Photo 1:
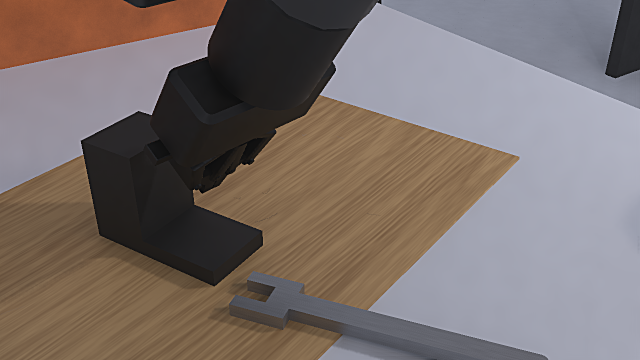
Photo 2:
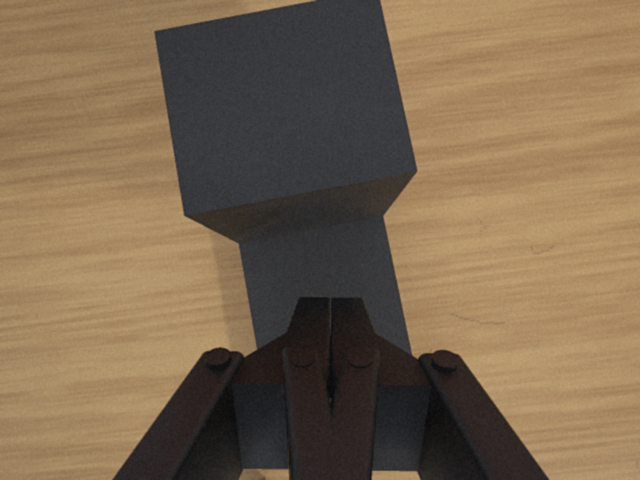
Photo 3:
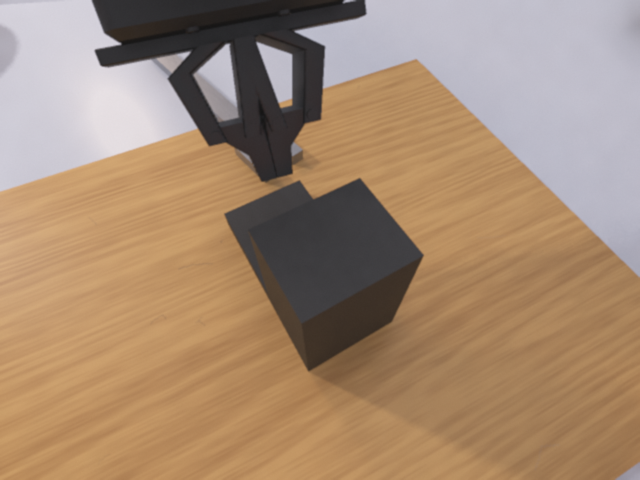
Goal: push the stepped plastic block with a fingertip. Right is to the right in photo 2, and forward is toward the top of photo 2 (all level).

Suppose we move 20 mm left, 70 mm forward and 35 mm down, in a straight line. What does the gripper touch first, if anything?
The stepped plastic block

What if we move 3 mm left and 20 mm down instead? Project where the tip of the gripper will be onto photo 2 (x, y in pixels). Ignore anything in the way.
[317, 330]

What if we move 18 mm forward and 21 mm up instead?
[328, 256]
